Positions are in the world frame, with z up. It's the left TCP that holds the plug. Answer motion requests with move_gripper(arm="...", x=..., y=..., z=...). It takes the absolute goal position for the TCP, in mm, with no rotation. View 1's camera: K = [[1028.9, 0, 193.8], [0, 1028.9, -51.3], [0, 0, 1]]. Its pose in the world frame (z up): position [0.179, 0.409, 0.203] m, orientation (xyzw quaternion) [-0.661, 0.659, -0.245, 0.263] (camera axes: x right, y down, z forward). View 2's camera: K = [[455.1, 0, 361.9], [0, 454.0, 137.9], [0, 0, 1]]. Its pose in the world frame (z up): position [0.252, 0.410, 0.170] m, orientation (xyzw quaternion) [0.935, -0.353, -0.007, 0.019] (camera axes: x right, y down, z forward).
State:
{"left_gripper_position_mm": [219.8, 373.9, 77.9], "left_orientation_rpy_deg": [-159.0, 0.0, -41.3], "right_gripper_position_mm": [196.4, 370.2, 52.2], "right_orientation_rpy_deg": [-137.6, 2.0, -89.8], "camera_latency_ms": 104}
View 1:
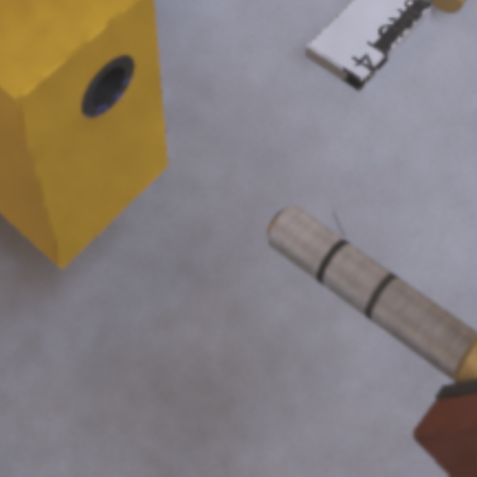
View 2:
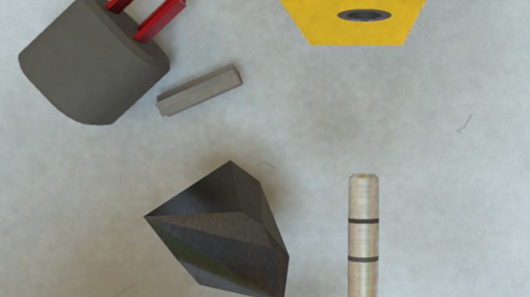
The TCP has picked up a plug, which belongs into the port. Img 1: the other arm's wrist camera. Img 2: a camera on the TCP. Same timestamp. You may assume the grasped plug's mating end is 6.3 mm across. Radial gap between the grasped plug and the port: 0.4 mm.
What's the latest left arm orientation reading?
[-159.0, 0.0, -41.3]
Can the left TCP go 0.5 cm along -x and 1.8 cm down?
move_gripper(arm="left", x=214.8, y=373.9, z=59.9)
